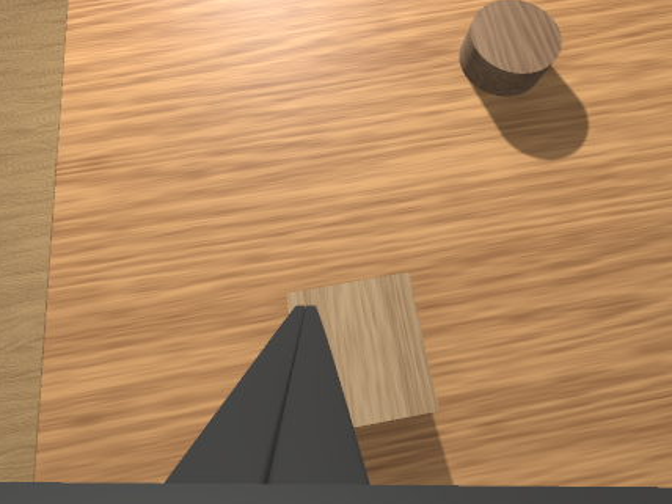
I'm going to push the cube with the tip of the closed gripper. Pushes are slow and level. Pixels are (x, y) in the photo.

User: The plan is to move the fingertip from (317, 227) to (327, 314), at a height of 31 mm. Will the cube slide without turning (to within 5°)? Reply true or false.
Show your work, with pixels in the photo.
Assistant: In the photo, it goes mostly down.
The center of mass is at (356, 347).
The push's line passes left of the center of mass.
Pushing down, left of the center of mass, turns it counterclockwise.
Answer: false
